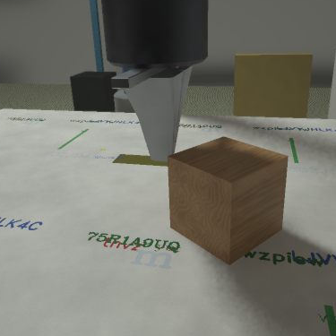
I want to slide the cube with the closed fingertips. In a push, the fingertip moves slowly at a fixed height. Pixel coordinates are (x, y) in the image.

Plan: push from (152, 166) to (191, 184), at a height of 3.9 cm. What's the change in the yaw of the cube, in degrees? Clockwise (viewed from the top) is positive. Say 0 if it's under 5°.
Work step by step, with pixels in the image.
In the image, it goes mostly right.
The center of mass is at (226, 193). Projected to the push's height, it's at (226, 181).
The push's line passes below the center of mass.
Pushing right, below the center of mass, turns it counterclockwise.
Answer: -25
